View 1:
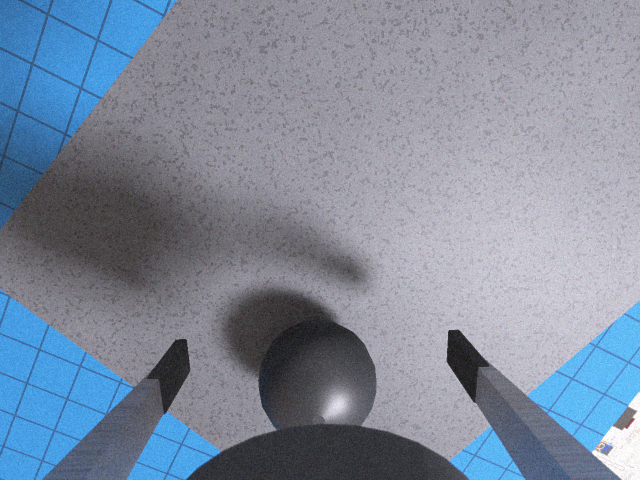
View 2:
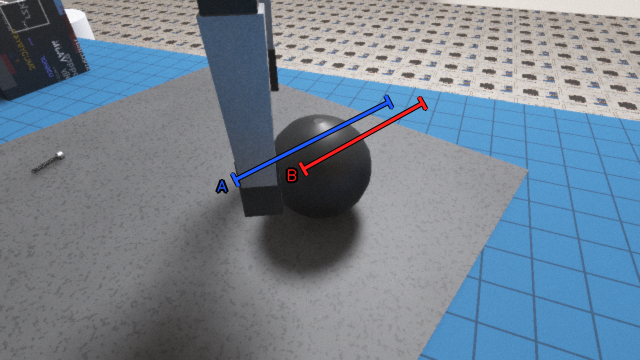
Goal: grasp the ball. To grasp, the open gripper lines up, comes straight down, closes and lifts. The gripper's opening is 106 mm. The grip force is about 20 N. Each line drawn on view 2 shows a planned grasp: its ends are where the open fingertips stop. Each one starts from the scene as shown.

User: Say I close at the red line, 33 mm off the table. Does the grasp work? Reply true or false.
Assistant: false

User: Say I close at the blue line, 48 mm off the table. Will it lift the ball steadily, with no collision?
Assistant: No.

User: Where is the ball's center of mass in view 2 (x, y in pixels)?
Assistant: [319, 166]
